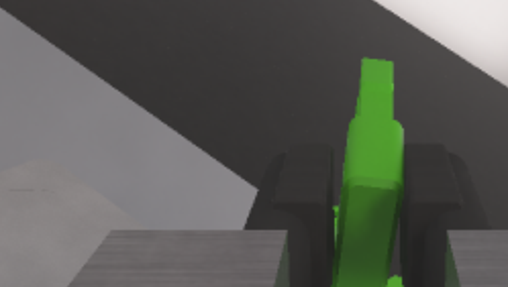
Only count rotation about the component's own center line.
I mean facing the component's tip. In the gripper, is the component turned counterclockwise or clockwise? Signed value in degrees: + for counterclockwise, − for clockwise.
7

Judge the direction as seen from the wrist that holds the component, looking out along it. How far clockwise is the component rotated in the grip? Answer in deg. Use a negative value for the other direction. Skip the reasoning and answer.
7

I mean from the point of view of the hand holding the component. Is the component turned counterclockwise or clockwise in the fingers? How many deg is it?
Clockwise, 7°

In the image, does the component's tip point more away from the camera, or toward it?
Away
